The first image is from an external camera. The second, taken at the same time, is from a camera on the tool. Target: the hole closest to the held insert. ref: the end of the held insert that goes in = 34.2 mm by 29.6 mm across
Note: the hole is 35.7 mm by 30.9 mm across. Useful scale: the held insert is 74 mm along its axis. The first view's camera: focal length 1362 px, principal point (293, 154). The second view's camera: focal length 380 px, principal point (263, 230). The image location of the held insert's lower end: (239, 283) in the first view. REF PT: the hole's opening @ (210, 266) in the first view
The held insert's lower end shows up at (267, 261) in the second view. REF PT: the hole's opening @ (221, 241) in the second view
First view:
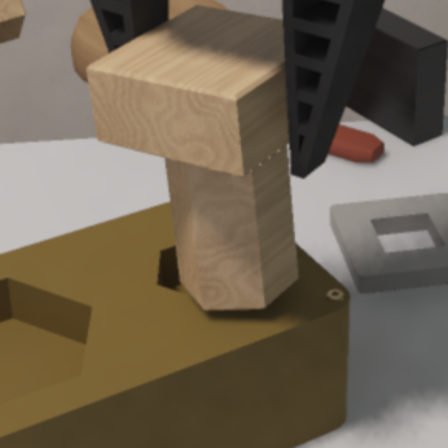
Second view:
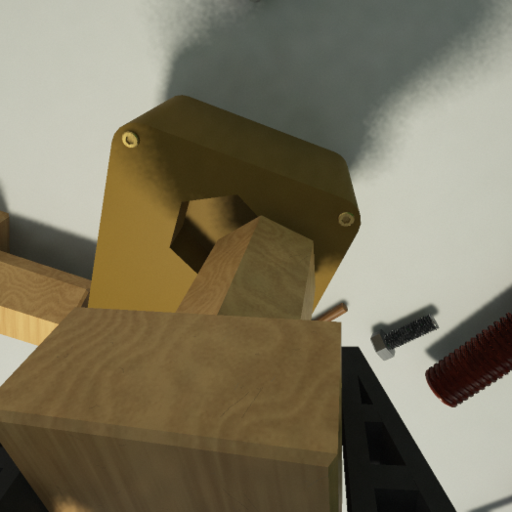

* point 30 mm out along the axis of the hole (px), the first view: (207, 180)
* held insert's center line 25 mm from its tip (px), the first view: (231, 207)
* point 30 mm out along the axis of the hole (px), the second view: (197, 302)
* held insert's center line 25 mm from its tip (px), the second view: (249, 315)
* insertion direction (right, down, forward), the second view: [0.10, -0.48, 0.87]
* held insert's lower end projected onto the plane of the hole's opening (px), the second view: (268, 256)
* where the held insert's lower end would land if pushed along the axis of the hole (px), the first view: (239, 292)

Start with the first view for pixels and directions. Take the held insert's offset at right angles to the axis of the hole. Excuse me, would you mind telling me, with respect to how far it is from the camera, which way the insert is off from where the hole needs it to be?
Too near the camera

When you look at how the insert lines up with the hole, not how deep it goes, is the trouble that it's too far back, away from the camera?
No

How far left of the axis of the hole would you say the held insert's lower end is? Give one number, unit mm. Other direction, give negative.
-8

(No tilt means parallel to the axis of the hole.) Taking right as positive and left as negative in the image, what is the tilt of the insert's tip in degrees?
4°

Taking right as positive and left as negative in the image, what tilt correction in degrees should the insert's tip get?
-4°

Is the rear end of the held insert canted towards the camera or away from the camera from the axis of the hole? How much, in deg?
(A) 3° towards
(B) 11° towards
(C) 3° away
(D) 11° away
C

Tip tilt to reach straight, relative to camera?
3° away from the camera.

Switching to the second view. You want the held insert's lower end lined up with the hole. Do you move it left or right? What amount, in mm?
16 mm left
